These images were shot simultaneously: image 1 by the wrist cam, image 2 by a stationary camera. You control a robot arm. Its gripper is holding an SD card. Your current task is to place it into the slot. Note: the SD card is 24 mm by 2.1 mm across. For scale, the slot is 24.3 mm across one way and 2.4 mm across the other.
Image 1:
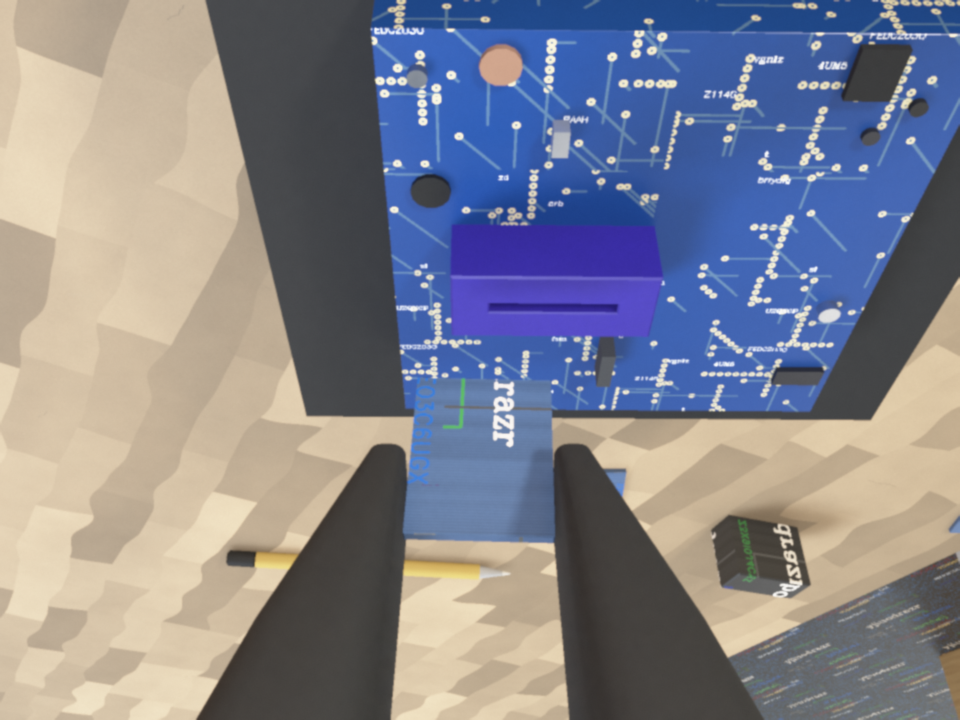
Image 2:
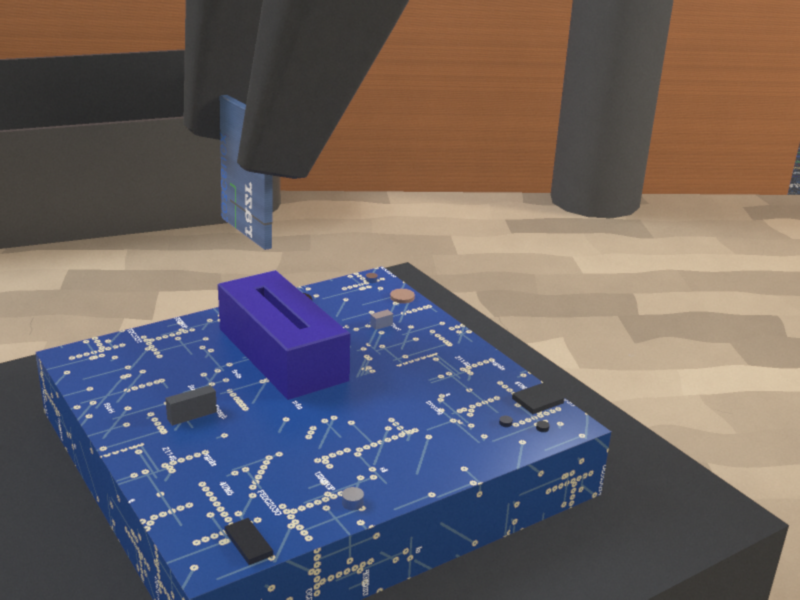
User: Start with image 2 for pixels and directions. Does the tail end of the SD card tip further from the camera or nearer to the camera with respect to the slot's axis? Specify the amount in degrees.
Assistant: 3° further
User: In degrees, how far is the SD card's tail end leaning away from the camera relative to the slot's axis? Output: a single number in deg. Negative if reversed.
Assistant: 3
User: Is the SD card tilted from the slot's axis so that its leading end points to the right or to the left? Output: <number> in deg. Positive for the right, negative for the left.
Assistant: -2
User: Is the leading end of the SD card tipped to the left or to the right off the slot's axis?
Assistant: left
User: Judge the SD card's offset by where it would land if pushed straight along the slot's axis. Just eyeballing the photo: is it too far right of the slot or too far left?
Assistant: It's too far left.
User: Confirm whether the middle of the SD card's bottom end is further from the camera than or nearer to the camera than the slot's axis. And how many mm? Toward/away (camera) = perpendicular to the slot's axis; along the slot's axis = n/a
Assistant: 10.6 mm further
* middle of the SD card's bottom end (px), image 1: [484, 382]
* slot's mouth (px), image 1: [553, 308]
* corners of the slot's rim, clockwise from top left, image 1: [489, 304], [618, 305], [616, 313], [489, 312]
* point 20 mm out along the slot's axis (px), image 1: [559, 394]
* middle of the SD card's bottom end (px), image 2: [246, 233]
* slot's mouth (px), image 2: [281, 306]
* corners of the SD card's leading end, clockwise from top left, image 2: [221, 218], [229, 217], [272, 249], [264, 250]
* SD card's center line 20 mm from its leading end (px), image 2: [245, 155]
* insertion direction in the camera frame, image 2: [-0.04, 0.88, 0.46]
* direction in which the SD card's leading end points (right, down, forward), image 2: [-0.06, 0.91, 0.42]
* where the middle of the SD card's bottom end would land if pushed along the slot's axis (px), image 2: [248, 287]
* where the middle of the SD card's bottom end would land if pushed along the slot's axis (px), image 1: [484, 317]
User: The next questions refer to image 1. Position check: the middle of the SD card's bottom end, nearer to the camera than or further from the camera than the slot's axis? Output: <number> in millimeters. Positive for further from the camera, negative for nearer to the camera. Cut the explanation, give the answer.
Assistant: 1.9
